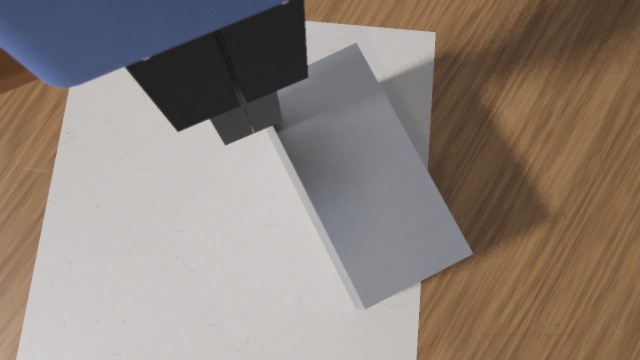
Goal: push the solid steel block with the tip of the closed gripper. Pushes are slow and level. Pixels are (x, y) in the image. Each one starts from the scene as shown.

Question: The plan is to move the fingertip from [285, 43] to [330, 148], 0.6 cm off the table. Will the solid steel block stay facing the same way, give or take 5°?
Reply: Yes.

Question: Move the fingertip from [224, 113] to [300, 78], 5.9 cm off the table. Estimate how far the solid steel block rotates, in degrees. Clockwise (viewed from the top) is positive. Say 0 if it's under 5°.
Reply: 25

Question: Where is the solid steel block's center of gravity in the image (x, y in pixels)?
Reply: [356, 185]

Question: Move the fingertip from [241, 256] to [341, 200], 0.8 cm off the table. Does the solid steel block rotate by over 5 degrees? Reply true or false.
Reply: false

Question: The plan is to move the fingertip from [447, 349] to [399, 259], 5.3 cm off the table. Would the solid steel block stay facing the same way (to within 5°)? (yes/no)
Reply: yes

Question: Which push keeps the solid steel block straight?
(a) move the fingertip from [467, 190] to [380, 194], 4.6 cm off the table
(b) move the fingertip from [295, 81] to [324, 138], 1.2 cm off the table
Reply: (b)

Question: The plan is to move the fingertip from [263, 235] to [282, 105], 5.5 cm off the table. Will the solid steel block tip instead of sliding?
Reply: No
